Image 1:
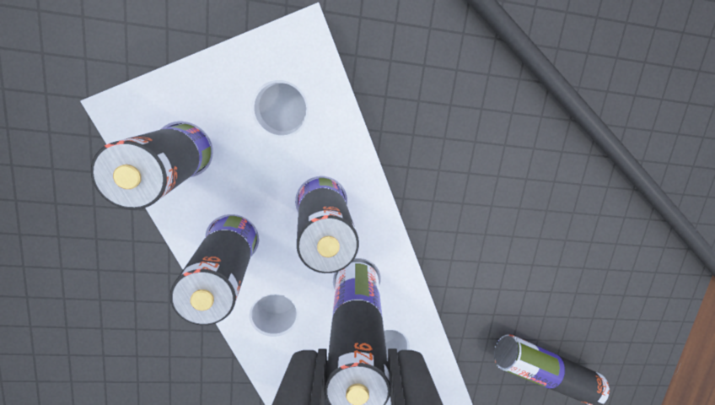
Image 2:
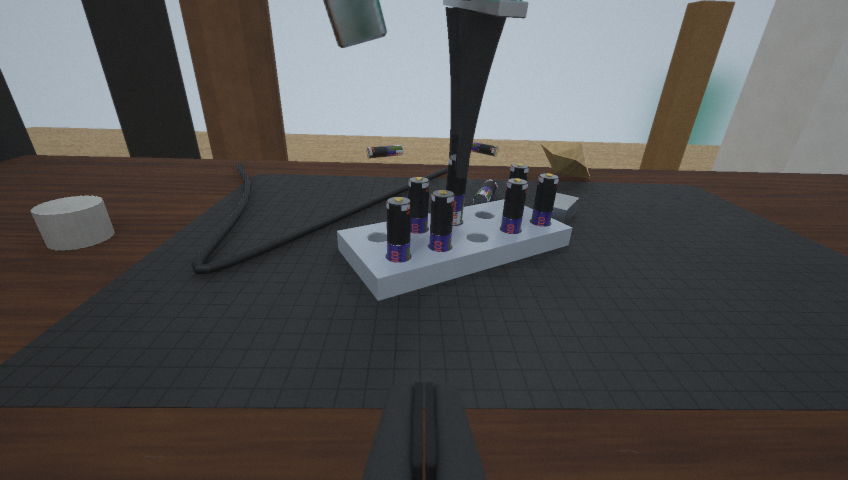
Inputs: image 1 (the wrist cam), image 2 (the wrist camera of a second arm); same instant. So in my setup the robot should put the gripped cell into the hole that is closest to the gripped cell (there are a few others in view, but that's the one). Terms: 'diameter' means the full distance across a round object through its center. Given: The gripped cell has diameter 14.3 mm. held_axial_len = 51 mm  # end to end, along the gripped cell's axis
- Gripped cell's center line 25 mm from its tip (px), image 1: (357, 324)
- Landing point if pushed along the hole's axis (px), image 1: (356, 279)
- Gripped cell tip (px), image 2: (452, 220)
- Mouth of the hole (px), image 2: (452, 221)
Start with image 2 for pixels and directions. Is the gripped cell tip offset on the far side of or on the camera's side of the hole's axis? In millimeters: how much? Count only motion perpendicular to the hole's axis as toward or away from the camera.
0.1 mm to the camera's side
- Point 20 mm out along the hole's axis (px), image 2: (454, 196)
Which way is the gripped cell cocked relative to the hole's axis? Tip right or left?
Left
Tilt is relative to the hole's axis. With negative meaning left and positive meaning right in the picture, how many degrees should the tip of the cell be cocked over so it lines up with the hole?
1.8°
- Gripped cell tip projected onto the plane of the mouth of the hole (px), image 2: (452, 221)
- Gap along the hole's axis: 0.9 mm
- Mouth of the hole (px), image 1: (356, 280)
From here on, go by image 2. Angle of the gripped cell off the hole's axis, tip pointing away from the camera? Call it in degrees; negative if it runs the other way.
7.1
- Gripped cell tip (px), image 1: (357, 281)
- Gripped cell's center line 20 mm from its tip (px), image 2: (455, 196)
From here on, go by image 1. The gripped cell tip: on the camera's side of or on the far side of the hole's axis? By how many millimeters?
0.2 mm to the camera's side
